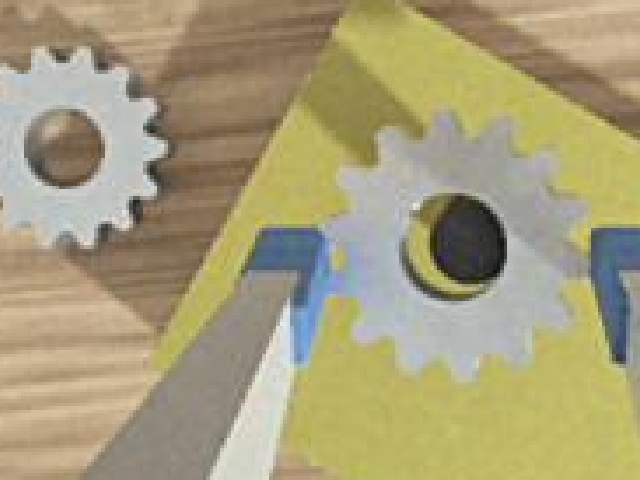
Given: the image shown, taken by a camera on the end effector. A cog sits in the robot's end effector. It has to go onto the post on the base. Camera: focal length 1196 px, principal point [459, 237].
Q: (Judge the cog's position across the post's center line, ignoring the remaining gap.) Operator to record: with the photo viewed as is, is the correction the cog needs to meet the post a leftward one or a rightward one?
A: Rightward
